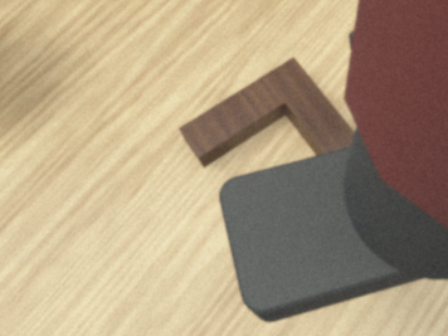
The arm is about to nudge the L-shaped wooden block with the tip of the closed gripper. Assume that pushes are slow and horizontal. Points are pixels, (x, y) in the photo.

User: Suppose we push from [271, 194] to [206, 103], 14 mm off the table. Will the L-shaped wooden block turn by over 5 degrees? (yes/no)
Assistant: yes
